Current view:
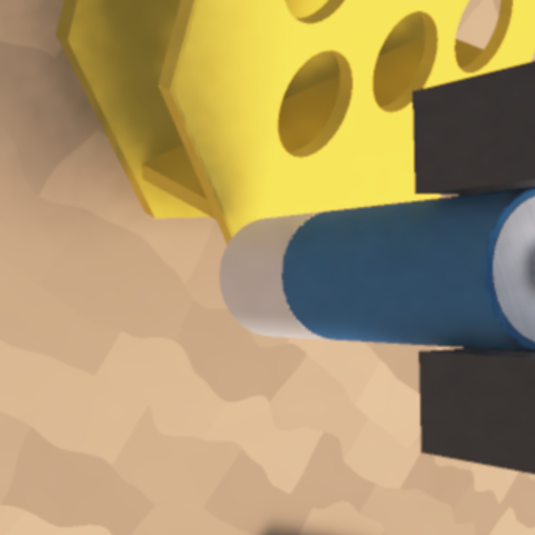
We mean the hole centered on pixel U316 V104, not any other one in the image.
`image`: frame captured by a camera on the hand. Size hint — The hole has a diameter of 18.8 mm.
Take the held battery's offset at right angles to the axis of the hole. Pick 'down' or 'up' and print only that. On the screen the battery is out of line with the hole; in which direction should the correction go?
up
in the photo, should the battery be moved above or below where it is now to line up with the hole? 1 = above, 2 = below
1
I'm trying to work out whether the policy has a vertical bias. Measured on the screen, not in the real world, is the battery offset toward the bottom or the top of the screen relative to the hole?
Bottom
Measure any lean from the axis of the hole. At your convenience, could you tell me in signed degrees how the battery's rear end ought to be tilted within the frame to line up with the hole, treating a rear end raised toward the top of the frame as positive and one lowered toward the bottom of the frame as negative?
-17°
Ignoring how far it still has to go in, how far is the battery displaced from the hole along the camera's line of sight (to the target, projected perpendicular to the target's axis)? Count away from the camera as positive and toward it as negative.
-11.6 mm
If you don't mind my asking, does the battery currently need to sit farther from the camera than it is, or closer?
farther
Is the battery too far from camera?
No
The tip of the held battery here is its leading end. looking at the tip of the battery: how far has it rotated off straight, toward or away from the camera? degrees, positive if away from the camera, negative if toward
+31°
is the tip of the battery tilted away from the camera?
yes
